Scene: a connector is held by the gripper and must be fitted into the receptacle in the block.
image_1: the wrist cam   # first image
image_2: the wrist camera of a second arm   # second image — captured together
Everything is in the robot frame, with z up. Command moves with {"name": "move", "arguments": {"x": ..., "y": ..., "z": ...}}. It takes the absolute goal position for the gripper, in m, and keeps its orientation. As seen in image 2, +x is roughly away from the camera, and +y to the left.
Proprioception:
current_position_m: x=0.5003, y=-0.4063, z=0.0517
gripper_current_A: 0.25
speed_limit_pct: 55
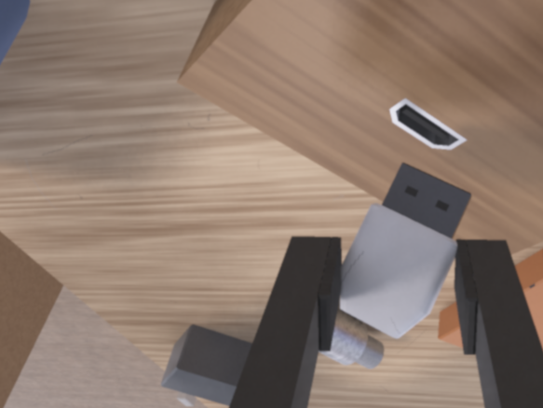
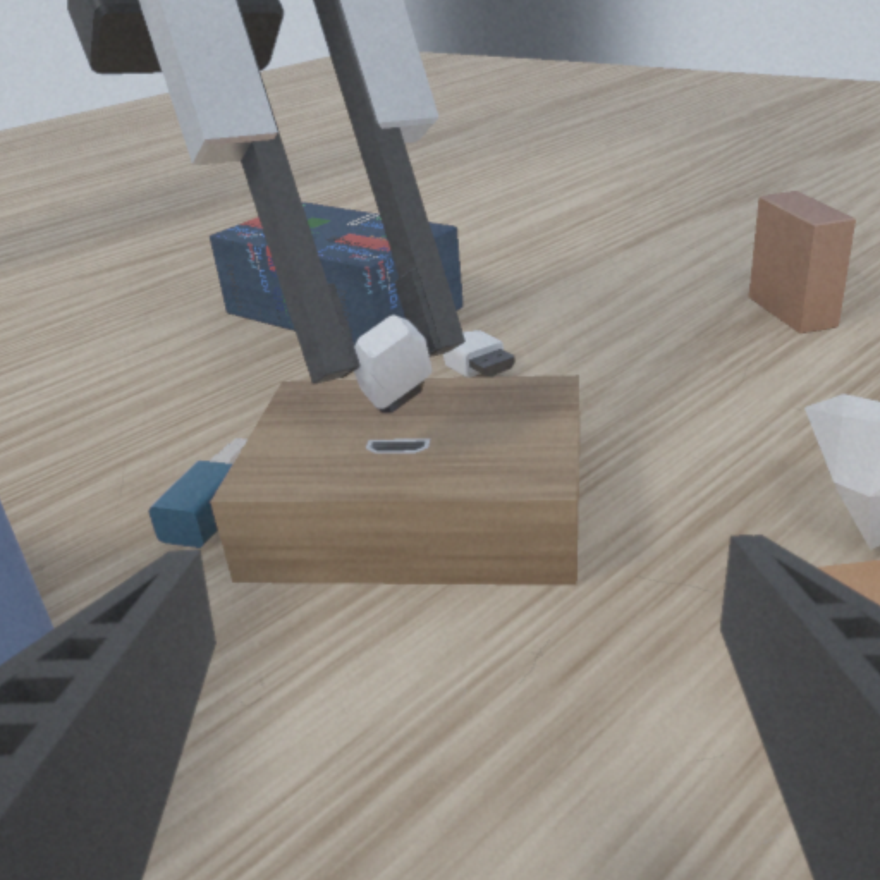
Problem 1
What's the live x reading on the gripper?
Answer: 0.5003 m
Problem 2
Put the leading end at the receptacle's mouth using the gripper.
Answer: {"name": "move", "arguments": {"x": 0.4979, "y": -0.4038, "z": 0.0388}}
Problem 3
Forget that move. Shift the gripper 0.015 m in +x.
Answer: {"name": "move", "arguments": {"x": 0.5153, "y": -0.4063, "z": 0.0517}}
